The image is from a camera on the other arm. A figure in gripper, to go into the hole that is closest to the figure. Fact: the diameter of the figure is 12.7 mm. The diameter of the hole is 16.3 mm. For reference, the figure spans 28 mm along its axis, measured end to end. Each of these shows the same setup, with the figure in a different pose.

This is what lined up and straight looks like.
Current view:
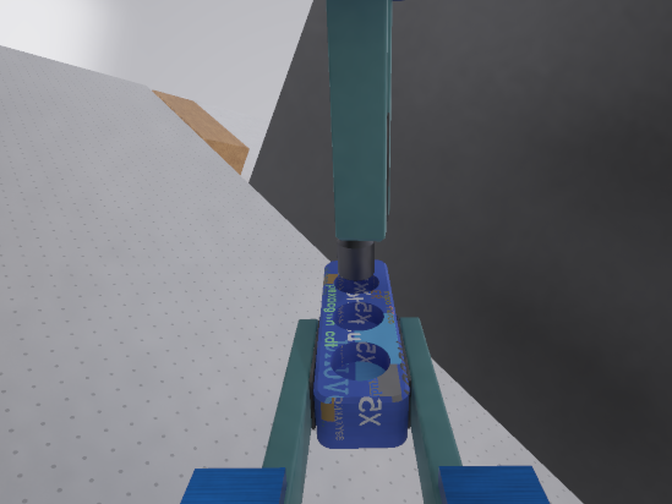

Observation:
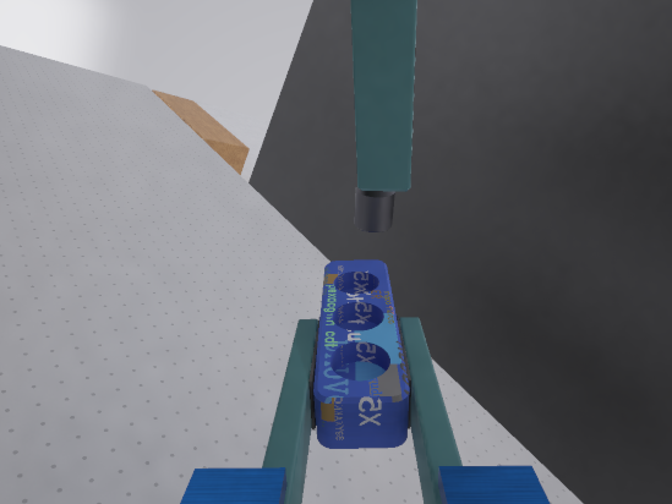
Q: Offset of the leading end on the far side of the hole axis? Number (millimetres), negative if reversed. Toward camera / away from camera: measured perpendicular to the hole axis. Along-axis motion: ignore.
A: -1
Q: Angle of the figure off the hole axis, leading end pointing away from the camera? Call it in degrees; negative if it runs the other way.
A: +4
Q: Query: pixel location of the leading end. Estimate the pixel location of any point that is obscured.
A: x=372, y=224
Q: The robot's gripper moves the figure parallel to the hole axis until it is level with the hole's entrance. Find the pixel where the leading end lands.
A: x=373, y=282

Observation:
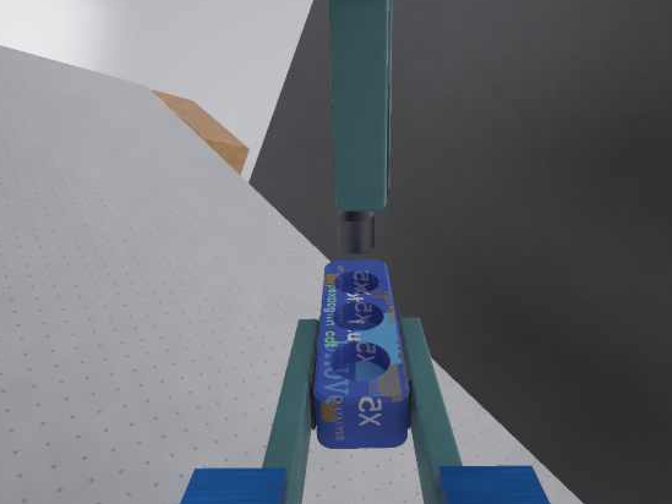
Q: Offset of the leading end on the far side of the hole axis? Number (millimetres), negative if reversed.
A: +4
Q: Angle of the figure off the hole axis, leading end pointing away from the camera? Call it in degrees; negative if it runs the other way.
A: +2
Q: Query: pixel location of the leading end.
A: x=356, y=246
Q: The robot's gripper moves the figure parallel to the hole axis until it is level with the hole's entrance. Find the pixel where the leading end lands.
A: x=357, y=276
